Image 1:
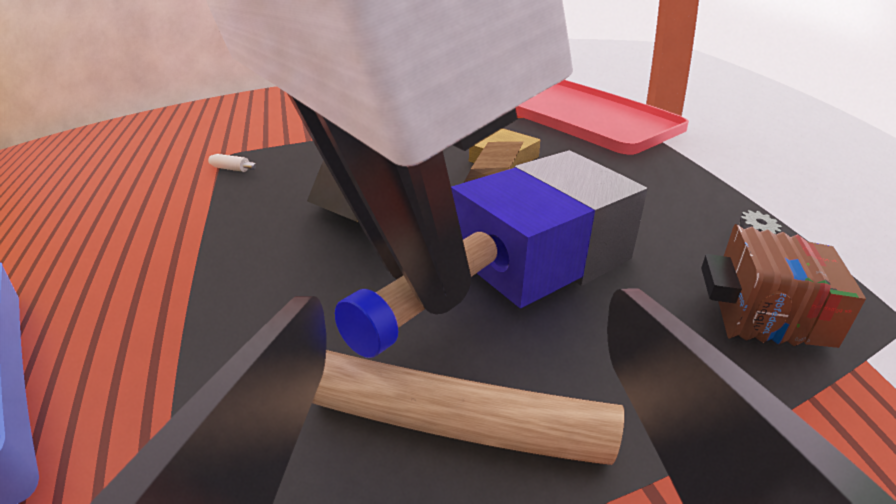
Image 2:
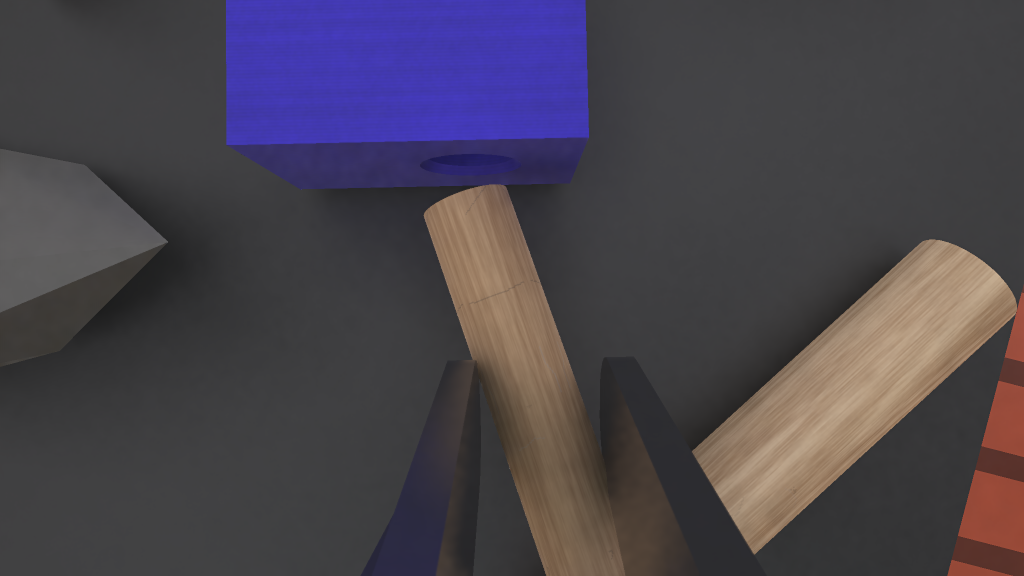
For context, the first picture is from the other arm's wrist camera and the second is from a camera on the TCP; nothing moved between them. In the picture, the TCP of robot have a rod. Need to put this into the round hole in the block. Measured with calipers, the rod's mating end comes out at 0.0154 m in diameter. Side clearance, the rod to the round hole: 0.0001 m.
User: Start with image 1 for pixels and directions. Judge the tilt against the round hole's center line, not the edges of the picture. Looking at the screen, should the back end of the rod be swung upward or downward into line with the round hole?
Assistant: upward
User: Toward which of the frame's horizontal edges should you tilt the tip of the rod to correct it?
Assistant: Toward the bottom edge
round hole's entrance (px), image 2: [471, 165]
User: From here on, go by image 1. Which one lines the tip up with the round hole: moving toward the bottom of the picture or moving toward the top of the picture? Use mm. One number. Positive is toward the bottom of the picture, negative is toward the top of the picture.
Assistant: 5
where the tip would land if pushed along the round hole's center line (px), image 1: [495, 242]
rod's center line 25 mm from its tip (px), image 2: [512, 336]
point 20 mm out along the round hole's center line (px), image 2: [473, 273]
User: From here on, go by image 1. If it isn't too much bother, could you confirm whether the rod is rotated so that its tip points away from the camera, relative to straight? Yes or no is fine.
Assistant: Yes
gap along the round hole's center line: 8 mm
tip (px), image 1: [482, 247]
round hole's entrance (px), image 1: [496, 253]
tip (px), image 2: [465, 202]
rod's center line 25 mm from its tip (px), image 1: [449, 269]
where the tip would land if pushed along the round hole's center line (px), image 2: [464, 158]
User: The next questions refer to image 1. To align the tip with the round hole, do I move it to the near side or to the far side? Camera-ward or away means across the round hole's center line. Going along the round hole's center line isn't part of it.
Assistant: far side
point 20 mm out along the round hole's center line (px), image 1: [461, 267]
